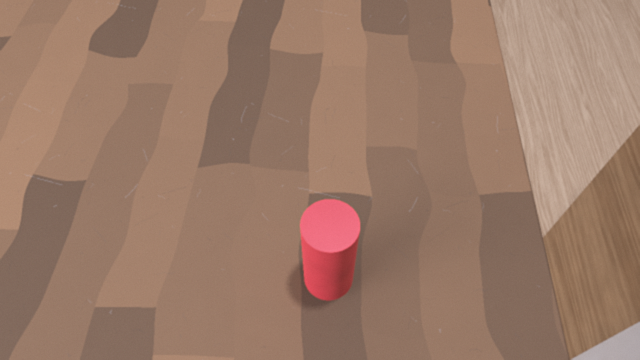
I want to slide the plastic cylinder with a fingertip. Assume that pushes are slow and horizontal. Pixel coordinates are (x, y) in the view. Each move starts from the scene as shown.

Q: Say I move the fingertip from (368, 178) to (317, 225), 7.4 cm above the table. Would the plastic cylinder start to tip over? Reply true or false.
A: true

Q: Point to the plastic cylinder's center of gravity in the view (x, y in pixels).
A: (329, 253)

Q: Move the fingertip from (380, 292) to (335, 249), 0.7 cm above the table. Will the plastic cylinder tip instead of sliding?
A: No
